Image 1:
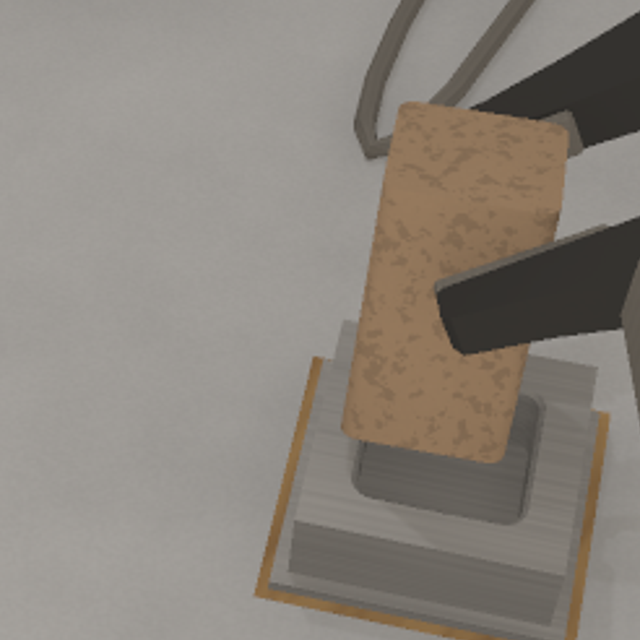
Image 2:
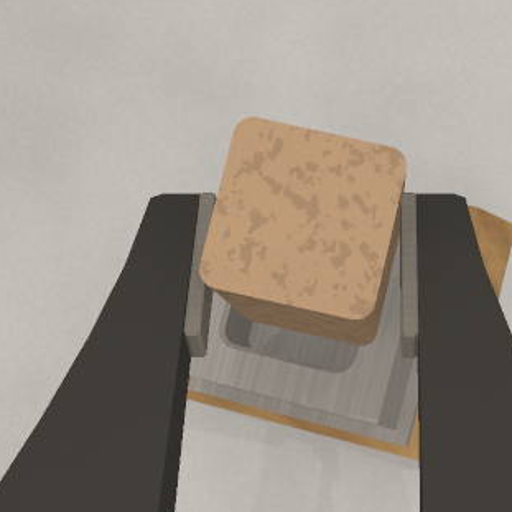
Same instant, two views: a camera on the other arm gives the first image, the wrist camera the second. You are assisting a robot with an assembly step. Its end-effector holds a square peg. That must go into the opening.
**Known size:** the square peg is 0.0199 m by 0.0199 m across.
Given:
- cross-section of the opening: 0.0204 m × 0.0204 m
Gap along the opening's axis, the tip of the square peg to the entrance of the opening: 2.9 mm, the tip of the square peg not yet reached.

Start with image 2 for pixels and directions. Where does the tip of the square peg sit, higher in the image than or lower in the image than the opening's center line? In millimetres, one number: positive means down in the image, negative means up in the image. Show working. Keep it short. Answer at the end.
Tip at (321, 265), opening at (300, 288)
Gap along the axis ≈ 2.9 mm
Pushed straight in, it lands at (327, 269)
Its miss has a component of 17.0 px up in the image
Scale that way ≈ 6.72 px/mm
Offset = 17.0 / 6.72 = 2.5 mm
Answer: -2.5
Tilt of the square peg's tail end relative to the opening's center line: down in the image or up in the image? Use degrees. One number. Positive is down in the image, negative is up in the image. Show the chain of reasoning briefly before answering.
Tip at (321, 265)
30 mm back along its center line: (307, 226)
If it were straight, that would be at (244, 212)
The difference has a component of 17.0 px down in the image
At about 8.28 px/mm, that's 17.0 / 8.28 = 2.1 mm
Its tail end leans asin(2.1 / 30) = 4° that way, so its tip points up in the image
Answer: 4
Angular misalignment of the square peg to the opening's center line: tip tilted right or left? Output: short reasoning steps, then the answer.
Tip at (321, 265)
30 mm back along its center line: (307, 226)
If it were straight, that would be at (244, 212)
The difference has a component of 59.9 px right
At about 8.11 px/mm, that's 59.9 / 8.11 = 7.4 mm
Its tail end leans asin(7.4 / 30) = 14° that way, so its tip points left
Answer: Left
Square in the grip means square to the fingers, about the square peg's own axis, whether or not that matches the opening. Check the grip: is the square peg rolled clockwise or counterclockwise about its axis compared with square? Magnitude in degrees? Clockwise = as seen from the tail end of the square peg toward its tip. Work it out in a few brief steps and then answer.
Across its tip, its midline runs from (253, 250) to (389, 280)
Square in the fingers, that would run from (251, 265) to (390, 265)
So it's rolled about 13° clockwise
Answer: 13° clockwise
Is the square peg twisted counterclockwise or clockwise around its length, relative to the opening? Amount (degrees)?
2° counterclockwise
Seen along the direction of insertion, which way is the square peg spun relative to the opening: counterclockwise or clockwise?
It's spun counterclockwise.
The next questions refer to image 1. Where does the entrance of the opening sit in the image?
(449, 442)
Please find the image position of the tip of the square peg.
(428, 402)
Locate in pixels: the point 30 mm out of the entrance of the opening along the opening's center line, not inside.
(482, 285)
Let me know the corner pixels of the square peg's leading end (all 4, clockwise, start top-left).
(358, 342), (514, 369), (503, 465), (338, 436)
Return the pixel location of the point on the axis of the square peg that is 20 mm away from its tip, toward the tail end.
(454, 269)
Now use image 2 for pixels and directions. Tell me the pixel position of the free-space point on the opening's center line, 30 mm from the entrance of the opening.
(221, 240)
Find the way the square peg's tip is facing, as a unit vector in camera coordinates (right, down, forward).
[0.02, 0.14, 0.99]
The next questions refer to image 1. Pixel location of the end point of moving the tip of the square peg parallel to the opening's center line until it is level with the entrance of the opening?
(425, 416)
